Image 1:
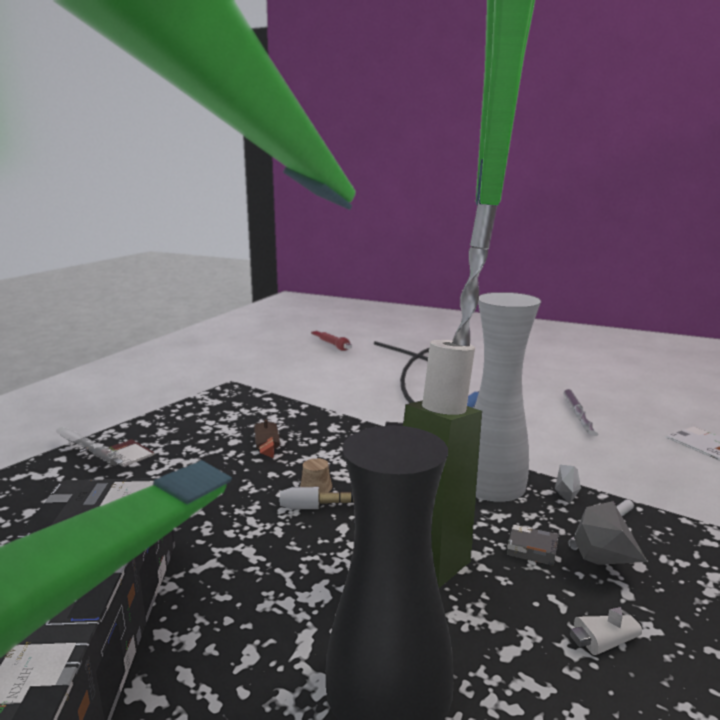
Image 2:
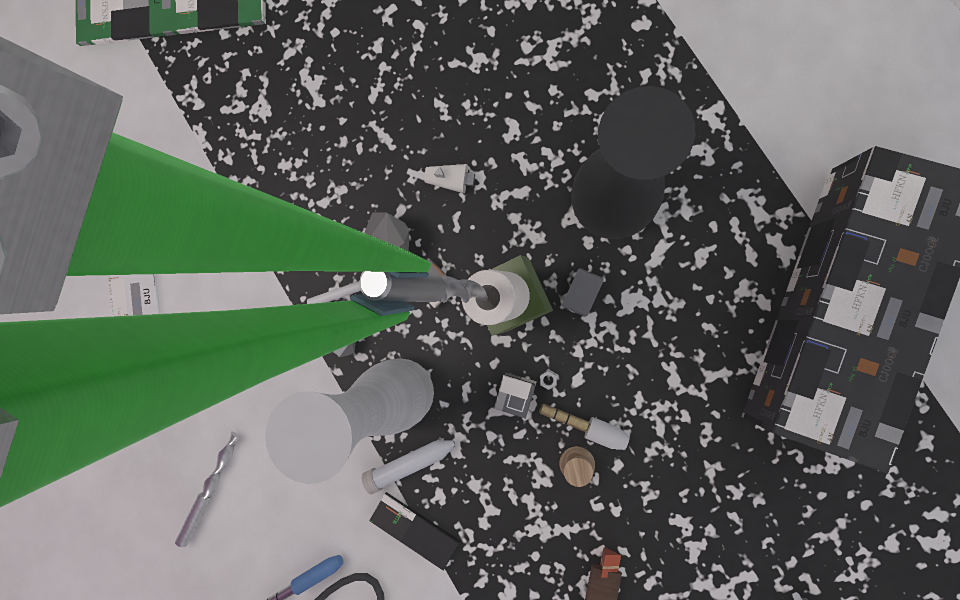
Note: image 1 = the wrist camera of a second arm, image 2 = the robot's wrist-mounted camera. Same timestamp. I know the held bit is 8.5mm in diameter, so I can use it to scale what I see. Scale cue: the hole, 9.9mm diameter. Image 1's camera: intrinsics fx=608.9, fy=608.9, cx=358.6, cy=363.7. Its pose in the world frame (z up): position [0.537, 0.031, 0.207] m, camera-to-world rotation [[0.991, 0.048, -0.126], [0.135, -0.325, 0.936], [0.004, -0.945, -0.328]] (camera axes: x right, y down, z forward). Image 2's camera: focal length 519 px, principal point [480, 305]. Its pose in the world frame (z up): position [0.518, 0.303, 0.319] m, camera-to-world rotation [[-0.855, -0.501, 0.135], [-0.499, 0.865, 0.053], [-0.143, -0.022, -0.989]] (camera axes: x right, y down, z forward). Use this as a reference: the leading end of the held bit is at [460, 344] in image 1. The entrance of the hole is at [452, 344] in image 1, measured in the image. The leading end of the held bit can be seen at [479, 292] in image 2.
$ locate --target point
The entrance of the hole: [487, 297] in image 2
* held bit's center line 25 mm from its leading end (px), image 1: [470, 292]
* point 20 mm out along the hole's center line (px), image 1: [458, 302]
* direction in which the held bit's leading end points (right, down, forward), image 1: [-0.14, 0.96, 0.25]
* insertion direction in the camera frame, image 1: [-0.10, 0.97, 0.23]
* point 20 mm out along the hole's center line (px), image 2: [472, 298]
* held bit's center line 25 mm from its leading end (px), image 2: [456, 290]
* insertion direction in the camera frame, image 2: [0.27, -0.04, 0.96]
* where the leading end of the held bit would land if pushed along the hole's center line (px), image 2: [479, 292]
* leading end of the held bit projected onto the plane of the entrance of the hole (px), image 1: [460, 345]
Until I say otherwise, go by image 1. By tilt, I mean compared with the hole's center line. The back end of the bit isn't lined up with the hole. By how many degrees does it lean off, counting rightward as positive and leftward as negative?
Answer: +3°
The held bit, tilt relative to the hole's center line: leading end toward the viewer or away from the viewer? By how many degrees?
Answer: 1 degree away
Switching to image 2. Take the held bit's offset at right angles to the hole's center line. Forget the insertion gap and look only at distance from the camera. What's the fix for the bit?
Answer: Move it toward the camera.
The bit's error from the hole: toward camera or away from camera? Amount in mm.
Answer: Away from camera, 3.2 mm.
